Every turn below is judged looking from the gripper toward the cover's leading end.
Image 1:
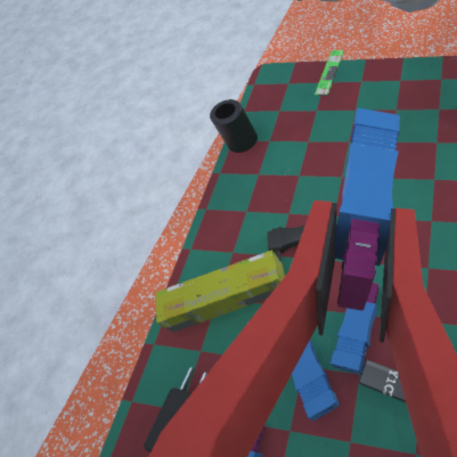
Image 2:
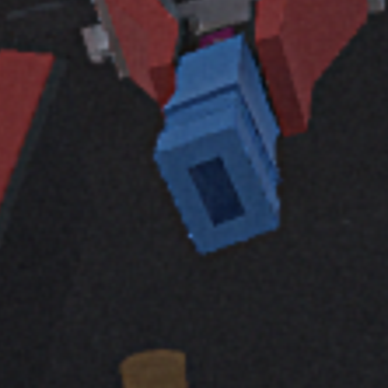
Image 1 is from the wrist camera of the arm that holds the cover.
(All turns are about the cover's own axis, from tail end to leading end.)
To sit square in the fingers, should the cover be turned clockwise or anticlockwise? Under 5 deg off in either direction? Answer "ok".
Anticlockwise
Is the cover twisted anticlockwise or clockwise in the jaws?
Clockwise
